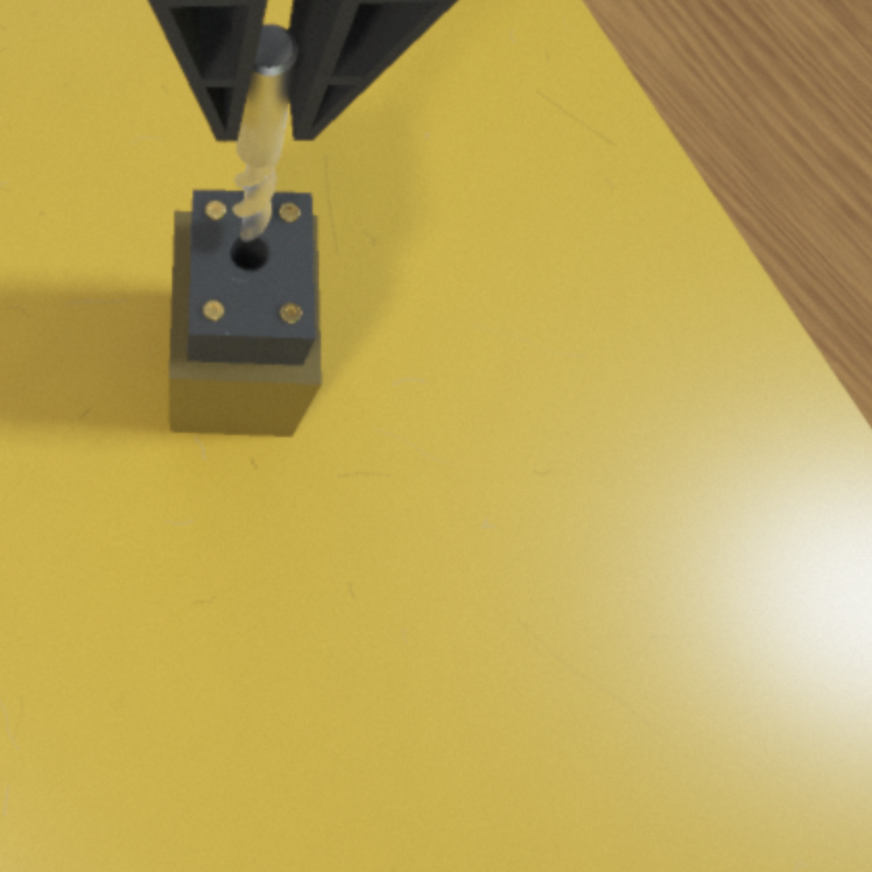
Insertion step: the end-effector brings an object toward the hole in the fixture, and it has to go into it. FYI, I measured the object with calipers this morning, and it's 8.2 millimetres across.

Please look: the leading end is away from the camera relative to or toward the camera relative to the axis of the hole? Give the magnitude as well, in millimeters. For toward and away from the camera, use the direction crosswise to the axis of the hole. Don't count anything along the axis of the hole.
3.3 mm away

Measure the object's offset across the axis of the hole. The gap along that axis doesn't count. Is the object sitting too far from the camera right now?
Yes

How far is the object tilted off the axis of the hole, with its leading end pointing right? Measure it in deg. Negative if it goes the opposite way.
1

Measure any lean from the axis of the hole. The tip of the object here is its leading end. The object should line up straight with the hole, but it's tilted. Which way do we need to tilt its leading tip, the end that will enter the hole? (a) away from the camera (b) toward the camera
b

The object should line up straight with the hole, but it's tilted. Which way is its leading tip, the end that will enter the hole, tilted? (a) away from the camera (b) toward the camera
a
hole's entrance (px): (249, 251)
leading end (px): (250, 225)
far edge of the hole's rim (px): (252, 234)
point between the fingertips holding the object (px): (261, 95)
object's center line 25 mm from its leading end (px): (253, 192)
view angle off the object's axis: 16 deg
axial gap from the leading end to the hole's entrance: 8.4 mm
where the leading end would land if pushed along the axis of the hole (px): (248, 238)
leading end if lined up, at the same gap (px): (251, 239)
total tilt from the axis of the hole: 6 deg
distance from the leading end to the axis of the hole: 3.4 mm
